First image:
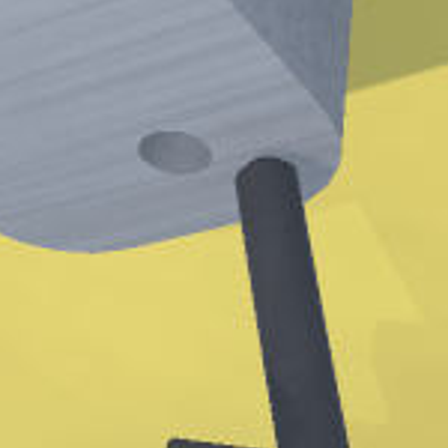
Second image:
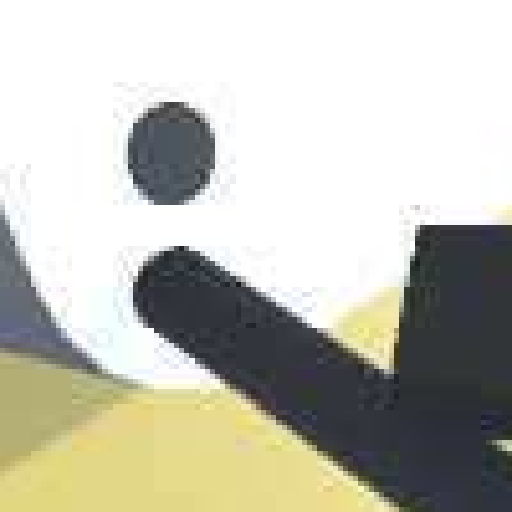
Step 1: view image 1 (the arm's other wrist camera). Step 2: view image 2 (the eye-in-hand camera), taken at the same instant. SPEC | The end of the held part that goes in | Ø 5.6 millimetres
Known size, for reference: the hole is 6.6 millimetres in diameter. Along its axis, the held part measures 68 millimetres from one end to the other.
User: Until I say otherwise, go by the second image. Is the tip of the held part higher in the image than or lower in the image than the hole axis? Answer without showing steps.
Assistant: Lower
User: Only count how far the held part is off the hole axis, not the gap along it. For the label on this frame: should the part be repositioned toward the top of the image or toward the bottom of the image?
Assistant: Top
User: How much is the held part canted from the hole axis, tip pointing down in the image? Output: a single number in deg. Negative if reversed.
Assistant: -13
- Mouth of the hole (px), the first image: (174, 153)
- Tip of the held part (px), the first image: (264, 168)
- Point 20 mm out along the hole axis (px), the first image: (143, 350)
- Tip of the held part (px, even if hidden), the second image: (165, 284)
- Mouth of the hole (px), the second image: (172, 153)
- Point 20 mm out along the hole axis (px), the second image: (355, 167)
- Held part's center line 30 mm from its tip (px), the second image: (423, 460)
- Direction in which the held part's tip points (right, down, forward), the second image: [-0.33, -0.16, 0.93]
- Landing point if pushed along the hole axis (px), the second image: (159, 283)
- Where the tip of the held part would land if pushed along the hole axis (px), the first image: (265, 160)
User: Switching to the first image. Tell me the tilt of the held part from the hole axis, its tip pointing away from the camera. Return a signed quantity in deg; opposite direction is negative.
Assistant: 0
